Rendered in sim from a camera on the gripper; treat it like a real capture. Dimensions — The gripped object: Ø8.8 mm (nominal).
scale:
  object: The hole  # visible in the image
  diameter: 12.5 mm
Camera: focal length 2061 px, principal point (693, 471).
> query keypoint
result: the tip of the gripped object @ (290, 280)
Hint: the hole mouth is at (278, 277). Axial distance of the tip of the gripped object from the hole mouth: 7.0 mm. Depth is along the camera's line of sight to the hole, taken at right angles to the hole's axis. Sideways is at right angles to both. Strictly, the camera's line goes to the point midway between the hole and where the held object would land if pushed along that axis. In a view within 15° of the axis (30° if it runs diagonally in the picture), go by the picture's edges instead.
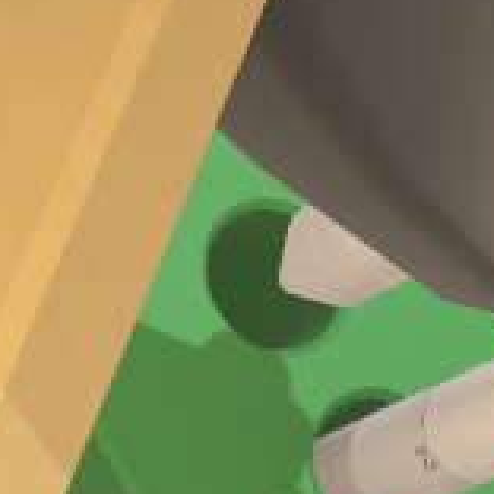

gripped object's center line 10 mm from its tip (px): (350, 245)
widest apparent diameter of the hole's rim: 149 px
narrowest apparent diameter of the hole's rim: 124 px
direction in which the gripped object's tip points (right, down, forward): [-0.61, 0.20, 0.76]
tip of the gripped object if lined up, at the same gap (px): (317, 253)
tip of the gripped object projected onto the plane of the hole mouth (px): (251, 303)
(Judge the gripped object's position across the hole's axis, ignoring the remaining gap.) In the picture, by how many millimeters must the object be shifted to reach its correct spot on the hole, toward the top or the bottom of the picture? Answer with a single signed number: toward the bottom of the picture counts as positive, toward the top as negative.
-0.7 mm
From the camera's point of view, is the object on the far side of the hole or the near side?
The near side
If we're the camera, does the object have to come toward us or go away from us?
away from us
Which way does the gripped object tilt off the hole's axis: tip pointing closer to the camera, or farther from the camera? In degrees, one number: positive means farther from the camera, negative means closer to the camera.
0
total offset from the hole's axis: 3.7 mm
